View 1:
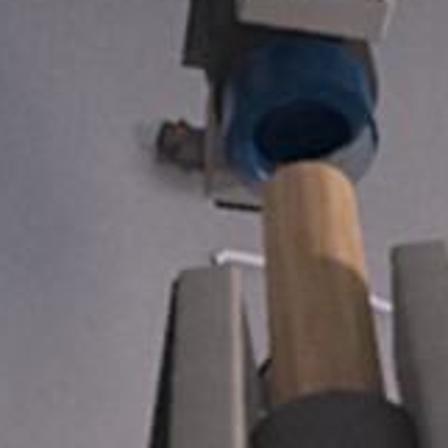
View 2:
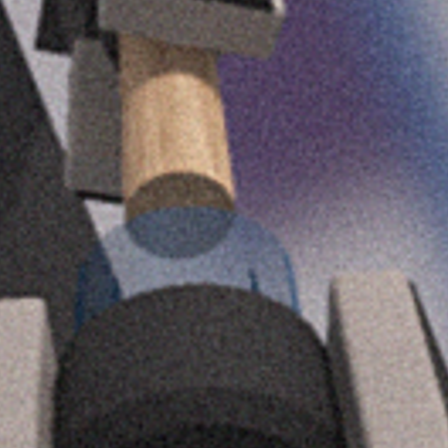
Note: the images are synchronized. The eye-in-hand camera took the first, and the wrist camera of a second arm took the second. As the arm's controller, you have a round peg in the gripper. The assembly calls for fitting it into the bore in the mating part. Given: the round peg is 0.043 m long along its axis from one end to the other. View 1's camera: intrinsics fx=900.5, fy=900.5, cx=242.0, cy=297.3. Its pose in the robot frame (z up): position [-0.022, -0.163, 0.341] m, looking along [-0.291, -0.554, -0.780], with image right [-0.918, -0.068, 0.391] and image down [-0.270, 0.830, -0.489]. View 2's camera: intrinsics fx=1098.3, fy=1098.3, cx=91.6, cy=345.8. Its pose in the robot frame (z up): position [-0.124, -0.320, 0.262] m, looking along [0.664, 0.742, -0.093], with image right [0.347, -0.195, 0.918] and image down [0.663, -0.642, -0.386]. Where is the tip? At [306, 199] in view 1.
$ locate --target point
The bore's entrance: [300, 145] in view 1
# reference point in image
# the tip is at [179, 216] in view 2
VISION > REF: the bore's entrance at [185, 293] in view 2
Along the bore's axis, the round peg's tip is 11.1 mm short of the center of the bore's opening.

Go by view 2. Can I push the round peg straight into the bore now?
Yes. It's lined up and straight, so guide it straight in.
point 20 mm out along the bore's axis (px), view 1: [312, 248]
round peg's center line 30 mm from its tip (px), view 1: [328, 394]
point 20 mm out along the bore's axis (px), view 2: [175, 163]
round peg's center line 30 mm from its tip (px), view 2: [167, 56]
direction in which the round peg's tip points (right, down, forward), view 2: [-0.01, 0.71, -0.70]
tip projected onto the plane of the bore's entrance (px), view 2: [185, 293]
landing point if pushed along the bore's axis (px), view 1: [300, 145]
